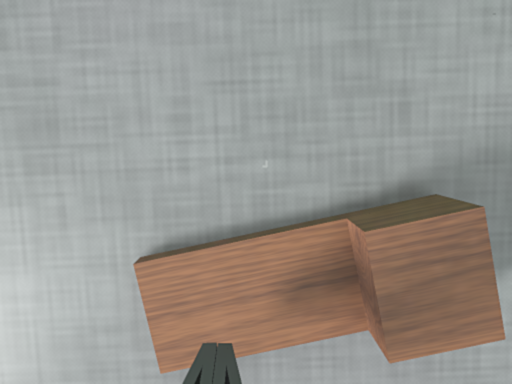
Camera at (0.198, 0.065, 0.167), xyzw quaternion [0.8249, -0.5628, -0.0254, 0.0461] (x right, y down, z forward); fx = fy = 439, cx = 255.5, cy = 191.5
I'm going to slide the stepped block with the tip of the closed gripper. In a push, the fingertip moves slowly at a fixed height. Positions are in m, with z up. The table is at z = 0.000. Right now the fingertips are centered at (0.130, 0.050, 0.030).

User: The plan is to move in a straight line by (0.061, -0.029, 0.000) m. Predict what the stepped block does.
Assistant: It slides, and turns clockwise by about 10° (seen from above).

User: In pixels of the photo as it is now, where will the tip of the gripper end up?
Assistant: (373, 217)
